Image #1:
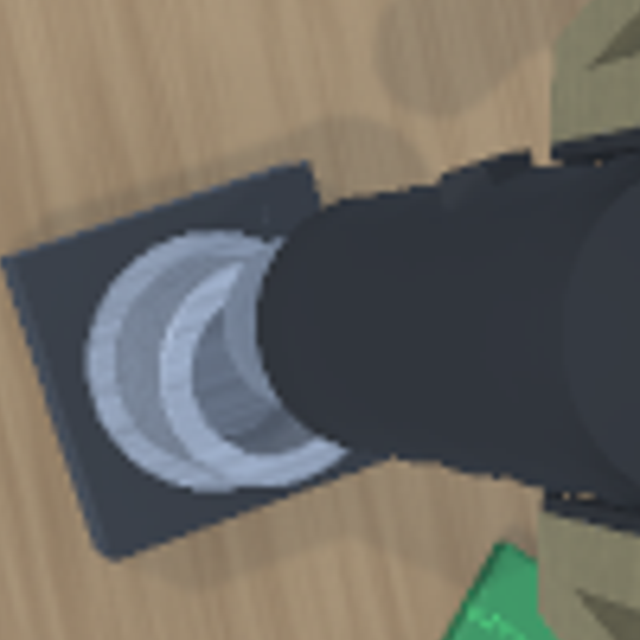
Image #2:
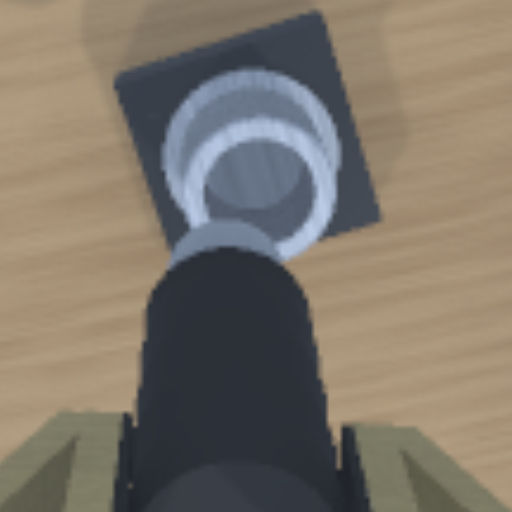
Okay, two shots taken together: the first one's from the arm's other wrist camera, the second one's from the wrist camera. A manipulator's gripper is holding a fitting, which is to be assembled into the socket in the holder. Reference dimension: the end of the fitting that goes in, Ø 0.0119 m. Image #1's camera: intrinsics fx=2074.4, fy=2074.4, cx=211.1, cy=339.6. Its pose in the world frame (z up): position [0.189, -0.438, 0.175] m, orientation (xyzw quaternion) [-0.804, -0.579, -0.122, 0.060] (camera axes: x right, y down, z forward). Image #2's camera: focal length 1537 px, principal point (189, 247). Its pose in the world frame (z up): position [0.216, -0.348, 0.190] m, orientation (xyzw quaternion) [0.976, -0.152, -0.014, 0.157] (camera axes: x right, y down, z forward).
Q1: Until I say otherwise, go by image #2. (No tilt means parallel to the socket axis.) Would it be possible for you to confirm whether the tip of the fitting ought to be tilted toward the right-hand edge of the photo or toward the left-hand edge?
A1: It ought to be tilted toward the left-hand edge.
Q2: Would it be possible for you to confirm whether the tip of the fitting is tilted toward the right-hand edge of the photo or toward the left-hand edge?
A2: It is tilted toward the right-hand edge.
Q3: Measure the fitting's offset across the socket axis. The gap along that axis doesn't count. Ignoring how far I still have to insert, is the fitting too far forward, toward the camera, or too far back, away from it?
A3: It's too far back.
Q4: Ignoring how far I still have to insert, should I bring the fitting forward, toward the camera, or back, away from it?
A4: I should bring it forward.
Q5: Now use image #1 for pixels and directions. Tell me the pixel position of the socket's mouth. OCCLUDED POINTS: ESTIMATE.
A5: (272, 372)
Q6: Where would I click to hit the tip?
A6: (306, 321)
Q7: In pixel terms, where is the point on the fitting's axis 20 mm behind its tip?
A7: (410, 324)
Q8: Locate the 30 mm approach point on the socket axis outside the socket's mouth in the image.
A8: (415, 401)
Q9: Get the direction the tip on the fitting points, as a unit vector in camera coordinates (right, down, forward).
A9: [-0.25, -0.02, 0.97]
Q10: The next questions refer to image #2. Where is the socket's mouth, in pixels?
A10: (259, 193)
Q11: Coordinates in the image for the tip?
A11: (225, 273)
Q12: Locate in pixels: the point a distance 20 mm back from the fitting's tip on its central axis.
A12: (228, 348)
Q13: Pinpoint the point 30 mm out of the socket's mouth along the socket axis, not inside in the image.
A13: (280, 282)
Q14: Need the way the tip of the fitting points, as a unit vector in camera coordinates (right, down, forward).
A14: [0.01, -0.32, 0.95]
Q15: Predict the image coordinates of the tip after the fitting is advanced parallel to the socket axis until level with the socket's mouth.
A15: (218, 220)
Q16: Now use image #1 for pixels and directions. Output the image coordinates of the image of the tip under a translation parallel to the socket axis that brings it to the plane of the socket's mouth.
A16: (232, 312)
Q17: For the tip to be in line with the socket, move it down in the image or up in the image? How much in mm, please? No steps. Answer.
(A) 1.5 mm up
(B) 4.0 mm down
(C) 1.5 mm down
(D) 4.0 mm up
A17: B
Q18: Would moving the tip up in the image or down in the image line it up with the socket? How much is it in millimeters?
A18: 4.0 mm down
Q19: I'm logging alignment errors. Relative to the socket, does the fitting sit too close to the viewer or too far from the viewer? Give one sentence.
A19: It sits too close to the viewer.
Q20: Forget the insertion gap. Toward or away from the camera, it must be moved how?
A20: Away from the camera
